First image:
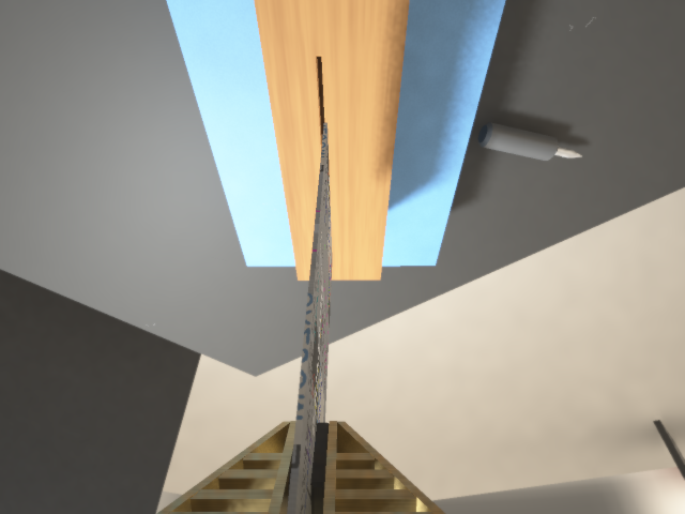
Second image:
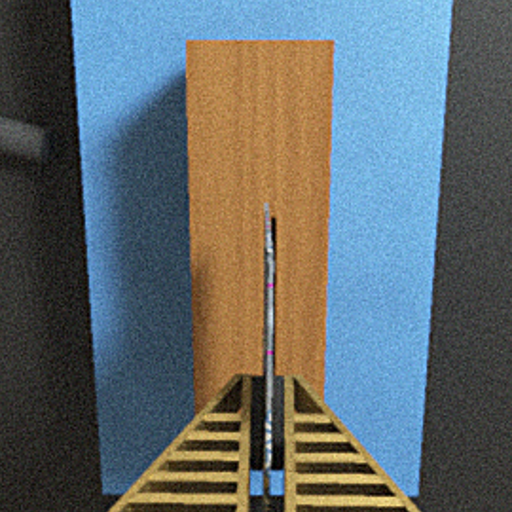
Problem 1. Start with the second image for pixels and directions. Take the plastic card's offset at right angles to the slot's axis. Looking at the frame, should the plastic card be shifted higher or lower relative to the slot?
Lower
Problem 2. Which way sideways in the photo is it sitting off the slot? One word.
left
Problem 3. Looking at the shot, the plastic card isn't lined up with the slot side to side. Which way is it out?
Left
